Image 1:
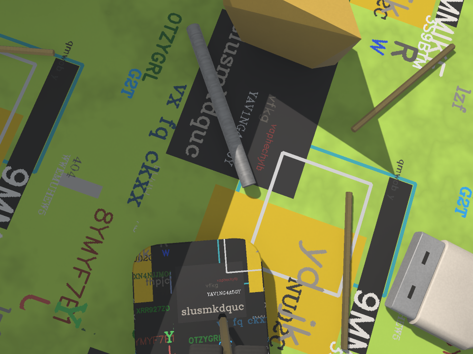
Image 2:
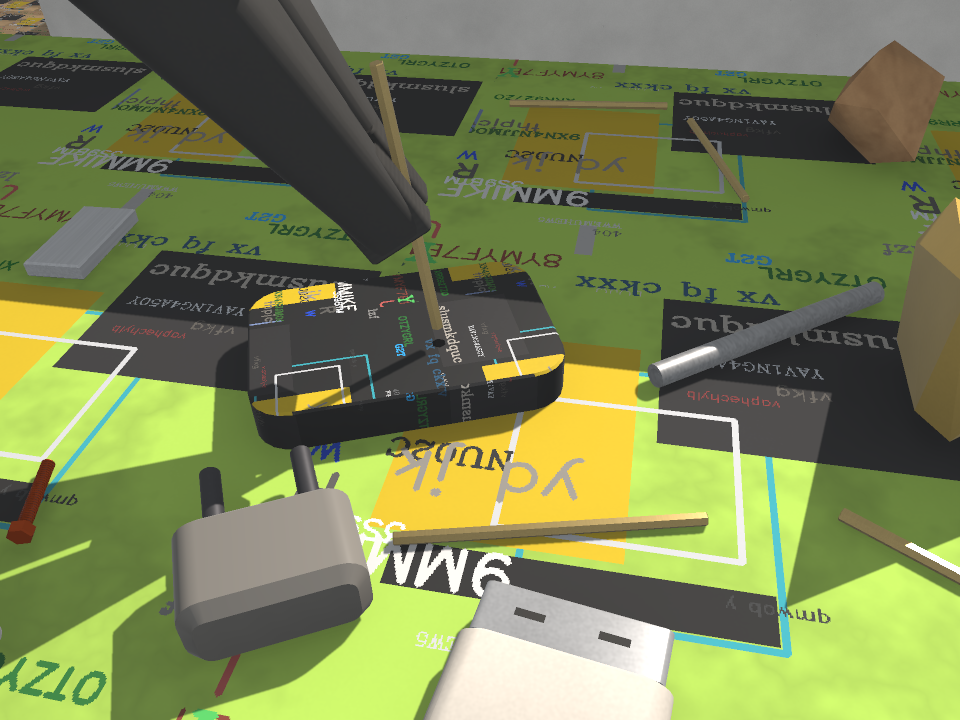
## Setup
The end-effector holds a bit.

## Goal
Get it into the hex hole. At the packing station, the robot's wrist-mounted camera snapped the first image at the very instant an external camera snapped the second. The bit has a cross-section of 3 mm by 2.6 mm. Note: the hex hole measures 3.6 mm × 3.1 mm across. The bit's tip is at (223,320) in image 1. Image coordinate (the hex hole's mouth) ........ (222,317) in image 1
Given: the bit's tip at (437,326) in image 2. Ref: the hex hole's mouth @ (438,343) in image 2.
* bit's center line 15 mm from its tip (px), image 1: (224,335)
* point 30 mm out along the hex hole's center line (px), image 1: (225,336)
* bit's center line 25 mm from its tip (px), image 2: (417,239)
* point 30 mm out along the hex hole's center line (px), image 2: (431,236)
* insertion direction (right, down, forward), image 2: [0.02, 0.77, 0.63]
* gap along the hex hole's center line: 5.1 mm
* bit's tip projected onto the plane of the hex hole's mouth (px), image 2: (438,343)
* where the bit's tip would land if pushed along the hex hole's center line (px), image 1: (222,317)
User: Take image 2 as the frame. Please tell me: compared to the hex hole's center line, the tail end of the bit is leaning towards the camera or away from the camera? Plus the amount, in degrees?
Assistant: 1° towards
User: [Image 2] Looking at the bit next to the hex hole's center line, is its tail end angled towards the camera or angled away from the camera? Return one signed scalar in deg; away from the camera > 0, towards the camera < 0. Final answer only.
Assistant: -1
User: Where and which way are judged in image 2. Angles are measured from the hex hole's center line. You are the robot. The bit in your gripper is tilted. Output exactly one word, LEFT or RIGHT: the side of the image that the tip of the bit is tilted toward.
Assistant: RIGHT
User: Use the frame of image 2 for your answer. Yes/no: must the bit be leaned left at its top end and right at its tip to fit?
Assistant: no
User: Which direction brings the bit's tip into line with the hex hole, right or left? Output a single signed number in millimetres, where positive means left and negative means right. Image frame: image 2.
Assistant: 0.0
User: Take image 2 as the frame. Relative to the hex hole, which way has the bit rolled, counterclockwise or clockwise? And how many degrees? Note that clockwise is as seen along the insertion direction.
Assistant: Can't tell exactly from this view: probably between 32° clockwise and 1° clockwise. A closer look or another angle would help.
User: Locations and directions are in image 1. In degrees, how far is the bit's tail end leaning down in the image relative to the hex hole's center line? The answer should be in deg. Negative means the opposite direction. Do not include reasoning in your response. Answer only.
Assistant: 7
